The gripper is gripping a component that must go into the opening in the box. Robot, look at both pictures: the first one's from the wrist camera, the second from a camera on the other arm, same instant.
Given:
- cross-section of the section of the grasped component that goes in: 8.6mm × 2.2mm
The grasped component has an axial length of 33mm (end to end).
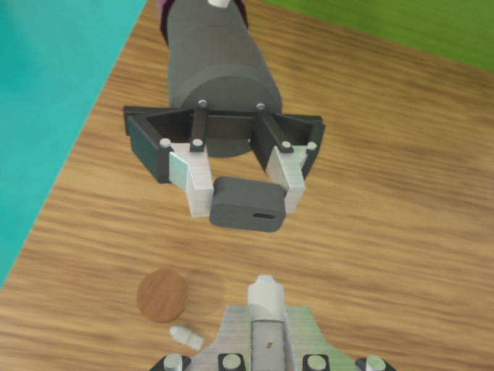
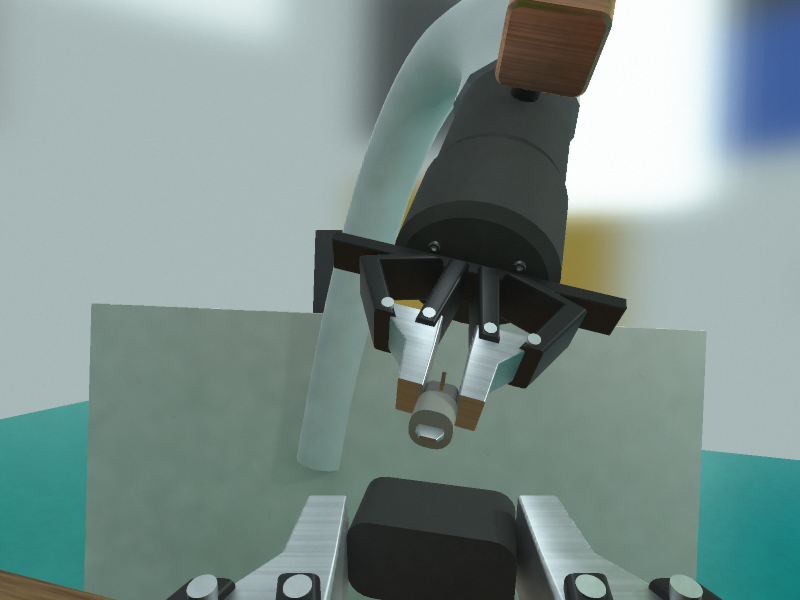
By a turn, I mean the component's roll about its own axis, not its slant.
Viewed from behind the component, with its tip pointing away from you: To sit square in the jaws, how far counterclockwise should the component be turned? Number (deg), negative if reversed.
3
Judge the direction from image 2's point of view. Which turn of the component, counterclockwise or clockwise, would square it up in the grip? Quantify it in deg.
3° clockwise
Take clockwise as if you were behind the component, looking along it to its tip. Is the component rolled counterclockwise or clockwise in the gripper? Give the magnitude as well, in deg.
3° clockwise
